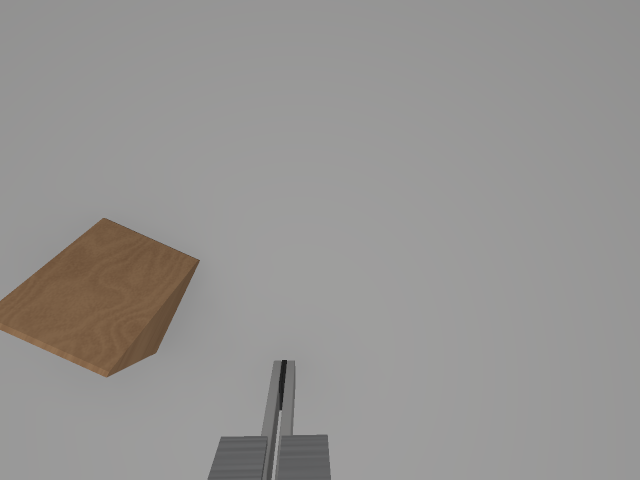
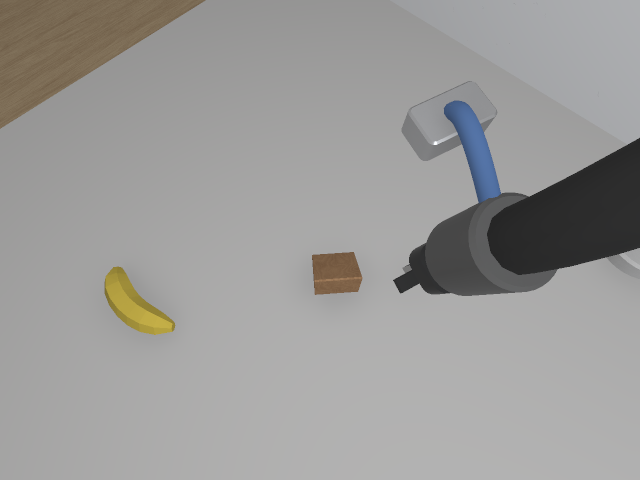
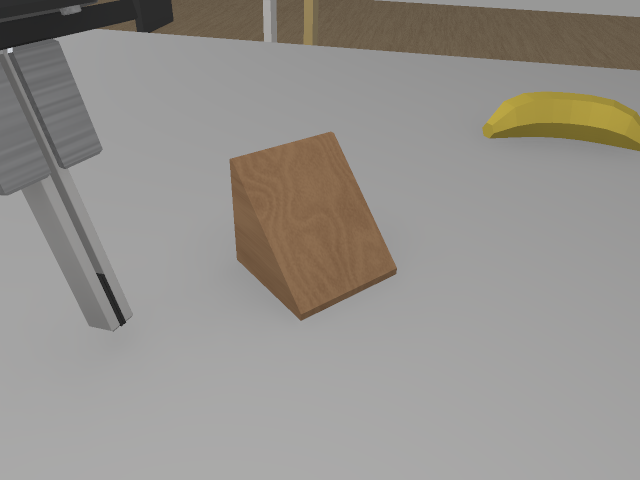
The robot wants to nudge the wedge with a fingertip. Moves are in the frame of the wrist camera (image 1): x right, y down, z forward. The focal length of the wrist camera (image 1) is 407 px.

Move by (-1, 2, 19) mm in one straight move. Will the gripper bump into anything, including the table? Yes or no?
Yes

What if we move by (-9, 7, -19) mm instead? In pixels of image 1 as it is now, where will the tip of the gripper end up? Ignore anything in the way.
(256, 408)

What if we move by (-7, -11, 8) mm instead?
(270, 341)

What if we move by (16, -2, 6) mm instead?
(323, 362)
